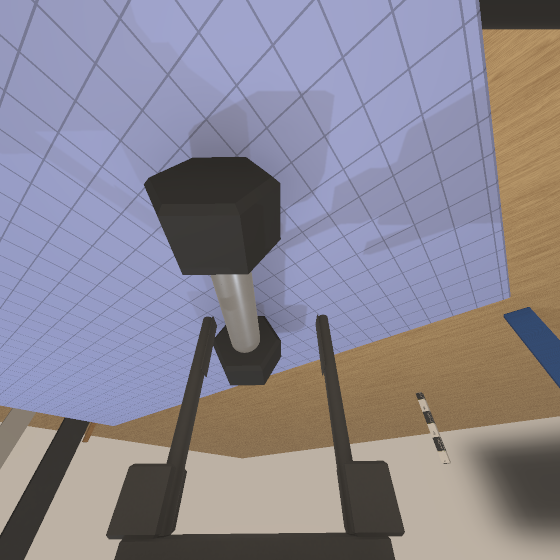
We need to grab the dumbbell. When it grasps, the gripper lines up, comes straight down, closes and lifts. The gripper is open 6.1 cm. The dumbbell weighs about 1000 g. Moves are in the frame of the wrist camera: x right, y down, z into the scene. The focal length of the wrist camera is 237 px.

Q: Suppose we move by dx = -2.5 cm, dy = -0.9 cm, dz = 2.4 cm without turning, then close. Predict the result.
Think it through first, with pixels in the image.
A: Open fingertips: (189, 302) and (275, 301)
Their height above the table: 2.3 cm
Way in: clear.
The fingers overlap it by 1.5 cm from their tips.
Width at the pads: 2.3 cm
Once gripped, the pads press on it head-on.
Weight: about 1000 g
Center of mass: (237, 302), 0.3 cm horizontally from the middle of where it's gripped
The pads can hold that.
Answer: It's held firmly, and lifts cleanly.

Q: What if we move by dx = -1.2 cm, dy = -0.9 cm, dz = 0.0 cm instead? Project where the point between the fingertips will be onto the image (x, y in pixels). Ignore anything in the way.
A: (245, 305)

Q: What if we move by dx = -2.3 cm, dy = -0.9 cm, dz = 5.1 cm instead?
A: (241, 299)
